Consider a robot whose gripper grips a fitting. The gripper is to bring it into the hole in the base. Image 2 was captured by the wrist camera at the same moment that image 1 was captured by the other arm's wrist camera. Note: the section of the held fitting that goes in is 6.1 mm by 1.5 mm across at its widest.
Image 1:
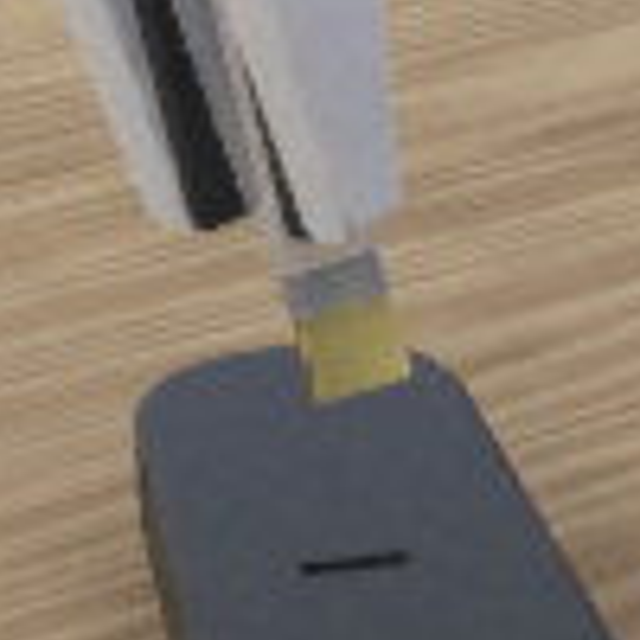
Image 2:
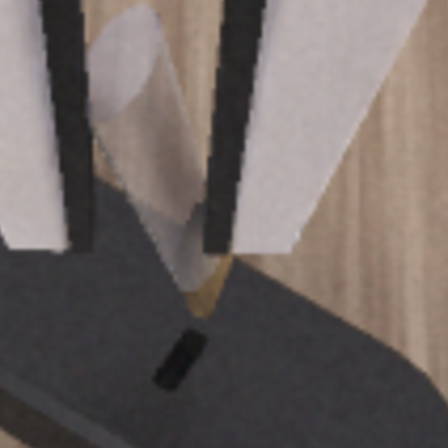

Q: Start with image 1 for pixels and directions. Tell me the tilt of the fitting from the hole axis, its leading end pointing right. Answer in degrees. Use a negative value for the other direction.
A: 13

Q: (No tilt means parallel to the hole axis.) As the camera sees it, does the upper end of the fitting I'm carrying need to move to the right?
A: Yes

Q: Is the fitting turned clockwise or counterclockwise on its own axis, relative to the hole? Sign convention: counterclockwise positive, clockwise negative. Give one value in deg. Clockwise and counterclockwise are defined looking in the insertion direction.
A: 10

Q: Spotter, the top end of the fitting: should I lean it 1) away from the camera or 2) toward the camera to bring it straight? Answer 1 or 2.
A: 2

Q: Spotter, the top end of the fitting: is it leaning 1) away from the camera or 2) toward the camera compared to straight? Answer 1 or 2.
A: 1

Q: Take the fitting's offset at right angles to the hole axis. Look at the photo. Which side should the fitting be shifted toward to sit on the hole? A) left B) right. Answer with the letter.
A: A

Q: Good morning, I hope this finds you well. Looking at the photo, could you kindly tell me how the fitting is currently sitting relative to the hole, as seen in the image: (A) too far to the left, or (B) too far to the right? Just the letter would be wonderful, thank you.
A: B

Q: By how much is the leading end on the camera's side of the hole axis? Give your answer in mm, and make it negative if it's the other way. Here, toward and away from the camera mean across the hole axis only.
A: 0.5

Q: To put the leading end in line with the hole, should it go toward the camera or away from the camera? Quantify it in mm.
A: Away, 0.5 mm

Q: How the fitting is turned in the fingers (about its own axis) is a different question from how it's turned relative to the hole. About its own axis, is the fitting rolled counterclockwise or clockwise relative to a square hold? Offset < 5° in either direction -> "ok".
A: Clockwise
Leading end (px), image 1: [366, 389]
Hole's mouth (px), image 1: [356, 563]
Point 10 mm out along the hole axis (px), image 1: [344, 411]
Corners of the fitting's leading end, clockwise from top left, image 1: [317, 405], [408, 376], [414, 374], [323, 403]
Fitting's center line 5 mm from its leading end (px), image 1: [342, 312]
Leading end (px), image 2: [213, 287]
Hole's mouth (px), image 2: [180, 359]
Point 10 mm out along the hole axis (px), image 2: [196, 303]
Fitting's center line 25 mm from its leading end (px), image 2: [134, 101]
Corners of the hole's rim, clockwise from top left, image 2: [188, 325], [211, 338], [172, 393], [150, 380]
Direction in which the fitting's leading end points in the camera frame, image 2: [0.23, 0.37, 0.90]
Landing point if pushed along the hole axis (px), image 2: [194, 351]
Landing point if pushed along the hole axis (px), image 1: [378, 563]

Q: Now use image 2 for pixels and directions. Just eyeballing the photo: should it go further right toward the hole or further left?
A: It should go further left.

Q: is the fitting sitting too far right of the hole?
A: yes
